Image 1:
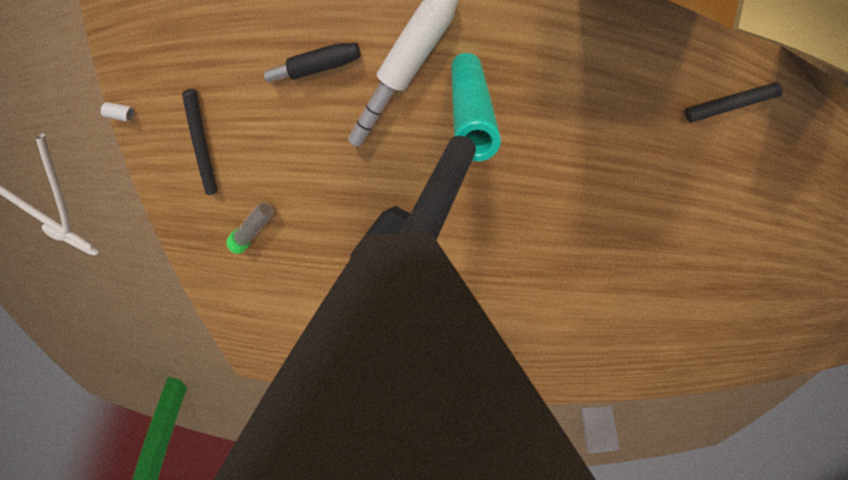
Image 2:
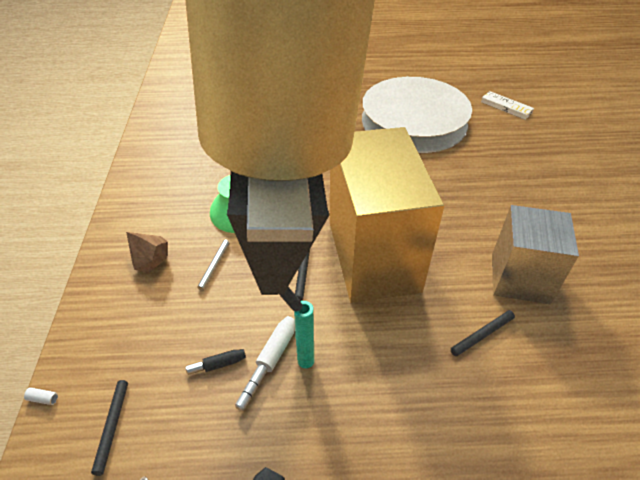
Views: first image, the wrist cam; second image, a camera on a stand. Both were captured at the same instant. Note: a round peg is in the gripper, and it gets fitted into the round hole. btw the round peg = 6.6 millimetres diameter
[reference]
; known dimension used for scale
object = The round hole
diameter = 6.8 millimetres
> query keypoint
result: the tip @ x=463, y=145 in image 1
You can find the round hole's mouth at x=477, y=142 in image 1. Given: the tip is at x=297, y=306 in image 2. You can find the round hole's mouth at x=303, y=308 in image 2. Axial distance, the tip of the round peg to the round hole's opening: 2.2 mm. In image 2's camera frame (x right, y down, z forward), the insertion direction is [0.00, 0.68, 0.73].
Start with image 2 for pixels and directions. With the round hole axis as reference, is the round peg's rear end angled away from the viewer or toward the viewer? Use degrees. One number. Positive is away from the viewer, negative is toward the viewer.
-10
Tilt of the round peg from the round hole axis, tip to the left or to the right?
Right
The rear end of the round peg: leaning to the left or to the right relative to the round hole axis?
Left
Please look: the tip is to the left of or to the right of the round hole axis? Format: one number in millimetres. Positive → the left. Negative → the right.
3.6
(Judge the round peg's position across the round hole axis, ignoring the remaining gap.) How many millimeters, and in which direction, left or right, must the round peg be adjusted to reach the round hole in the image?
3.6 mm, right
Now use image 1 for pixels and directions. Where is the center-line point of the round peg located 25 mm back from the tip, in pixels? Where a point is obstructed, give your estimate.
x=424, y=224
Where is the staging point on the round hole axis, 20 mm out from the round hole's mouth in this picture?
x=484, y=193
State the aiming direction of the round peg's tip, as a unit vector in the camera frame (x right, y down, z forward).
[0.35, -0.74, 0.57]
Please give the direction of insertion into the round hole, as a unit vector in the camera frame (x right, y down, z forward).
[0.05, -0.69, 0.72]
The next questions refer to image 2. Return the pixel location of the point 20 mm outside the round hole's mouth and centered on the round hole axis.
x=302, y=286
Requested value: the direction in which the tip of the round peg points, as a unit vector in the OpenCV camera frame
[0.29, 0.50, 0.81]
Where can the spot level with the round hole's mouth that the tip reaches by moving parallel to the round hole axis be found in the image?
x=297, y=308
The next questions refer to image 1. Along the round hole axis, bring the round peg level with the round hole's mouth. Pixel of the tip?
x=462, y=141
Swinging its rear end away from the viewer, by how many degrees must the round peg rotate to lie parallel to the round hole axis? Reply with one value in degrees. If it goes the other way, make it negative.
-6
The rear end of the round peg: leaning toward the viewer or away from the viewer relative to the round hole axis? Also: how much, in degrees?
Away, 6 degrees
